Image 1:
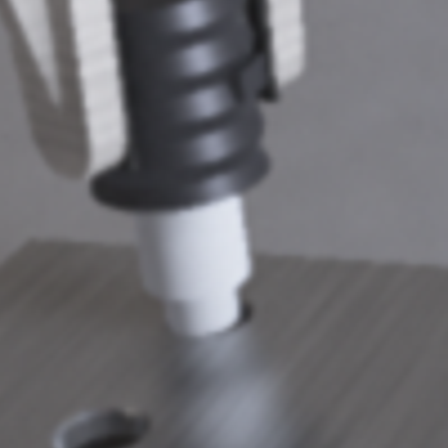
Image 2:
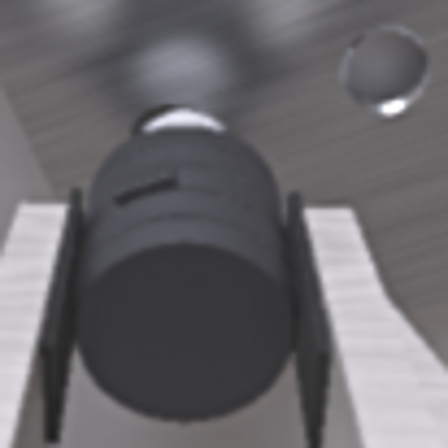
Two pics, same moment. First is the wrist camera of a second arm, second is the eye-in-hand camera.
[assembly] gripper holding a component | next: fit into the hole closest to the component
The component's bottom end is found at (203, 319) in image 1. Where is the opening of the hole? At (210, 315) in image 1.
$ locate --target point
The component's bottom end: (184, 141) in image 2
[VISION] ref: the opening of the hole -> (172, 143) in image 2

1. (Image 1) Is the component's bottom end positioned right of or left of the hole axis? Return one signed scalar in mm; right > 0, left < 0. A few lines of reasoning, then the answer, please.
Leading end at (203, 319), hole at (210, 315)
Gap along the axis ≈ 0.2 mm
Pushed straight in, it lands at (203, 321)
Its miss has a component of 7.4 px left
Scale that way ≈ 8.01 px/mm
Offset = 7.4 / 8.01 = 0.9 mm
So: -0.9

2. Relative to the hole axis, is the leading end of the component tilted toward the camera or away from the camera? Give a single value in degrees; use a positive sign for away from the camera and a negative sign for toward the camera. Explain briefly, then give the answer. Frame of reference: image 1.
If it were straight, the component would be seen about 64° from end-on
It's seen about 64° from end-on
Its back end leans 64 - 64 = 0°
So: 0

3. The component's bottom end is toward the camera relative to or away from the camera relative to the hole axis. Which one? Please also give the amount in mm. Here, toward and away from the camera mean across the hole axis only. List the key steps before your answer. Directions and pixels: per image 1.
Image 1: leading end at (203, 319), hole at (210, 315)
Image 2: leading end at (184, 141), hole at (172, 143)
Let g be the gap along the axis, d the offset away from image 1's camera, and s the offset to the right in image 1
s ≈ -0.9 mm
In image 1 it looks -0.4 mm out along the axis: 0.9 g + 0.44 d = -0.4
In image 2 it looks 1.5 mm across the axis (right is positive): -0.62 d - 0.78 s = 1.5
Solving: g = 0.2 mm, d = -1.3 mm
So: 1.3 mm toward
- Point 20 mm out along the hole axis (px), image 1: (187, 170)
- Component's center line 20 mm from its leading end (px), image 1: (180, 173)
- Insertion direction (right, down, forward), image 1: [0.11, 0.93, 0.34]
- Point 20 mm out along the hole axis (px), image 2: (171, 215)
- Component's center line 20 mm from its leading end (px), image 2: (184, 213)
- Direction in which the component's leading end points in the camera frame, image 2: [0.02, -0.48, 0.88]
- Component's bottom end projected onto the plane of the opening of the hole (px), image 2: (184, 141)

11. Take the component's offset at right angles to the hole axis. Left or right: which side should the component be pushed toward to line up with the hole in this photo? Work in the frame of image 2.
left

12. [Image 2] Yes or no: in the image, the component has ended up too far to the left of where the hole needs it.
No
